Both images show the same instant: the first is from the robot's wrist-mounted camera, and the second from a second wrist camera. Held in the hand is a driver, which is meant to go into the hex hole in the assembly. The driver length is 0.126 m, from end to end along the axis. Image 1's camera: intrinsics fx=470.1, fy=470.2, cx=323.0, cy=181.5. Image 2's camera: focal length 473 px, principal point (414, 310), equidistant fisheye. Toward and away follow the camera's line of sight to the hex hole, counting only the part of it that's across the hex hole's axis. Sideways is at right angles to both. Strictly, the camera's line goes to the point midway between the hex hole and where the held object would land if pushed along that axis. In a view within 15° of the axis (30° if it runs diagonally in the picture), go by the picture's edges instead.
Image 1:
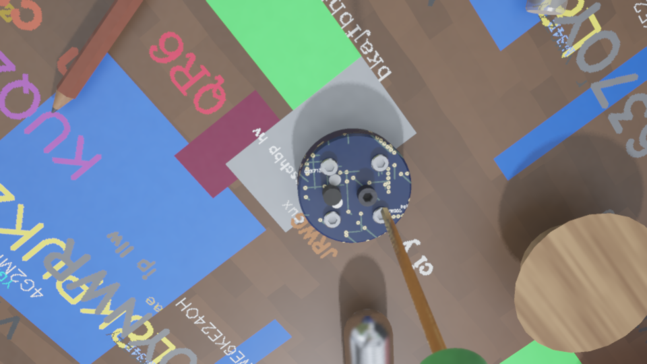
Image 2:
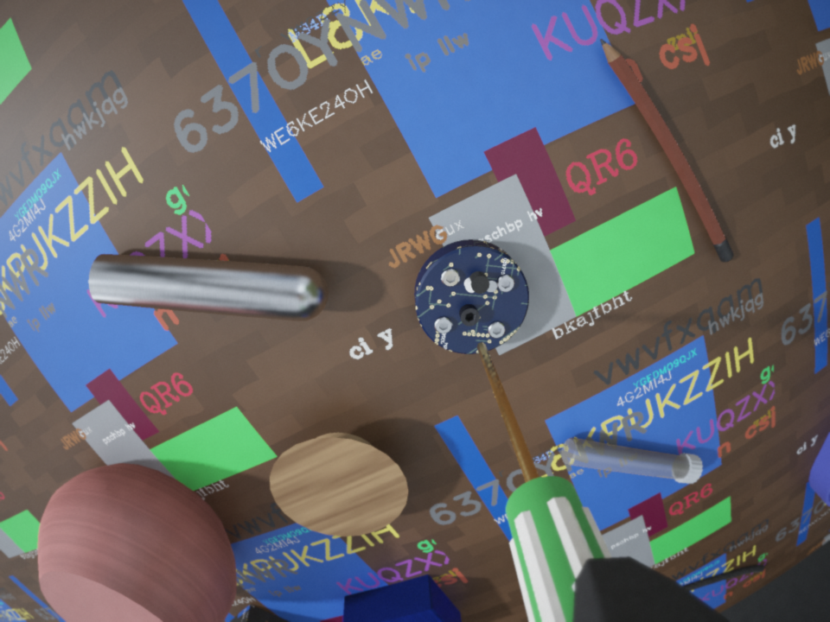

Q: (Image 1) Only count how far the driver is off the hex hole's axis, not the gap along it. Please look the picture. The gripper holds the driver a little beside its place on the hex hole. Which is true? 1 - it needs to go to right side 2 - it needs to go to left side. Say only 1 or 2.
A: 2

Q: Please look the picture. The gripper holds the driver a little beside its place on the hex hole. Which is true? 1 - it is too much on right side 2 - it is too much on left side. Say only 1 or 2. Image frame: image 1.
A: 1

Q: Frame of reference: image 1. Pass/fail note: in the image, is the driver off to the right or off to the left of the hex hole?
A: Off to the right

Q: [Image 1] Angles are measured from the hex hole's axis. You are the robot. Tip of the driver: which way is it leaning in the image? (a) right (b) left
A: a

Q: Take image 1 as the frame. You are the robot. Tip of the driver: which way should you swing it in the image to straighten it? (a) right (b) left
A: b

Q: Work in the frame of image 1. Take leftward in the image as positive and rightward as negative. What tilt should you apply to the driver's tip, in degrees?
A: 4°
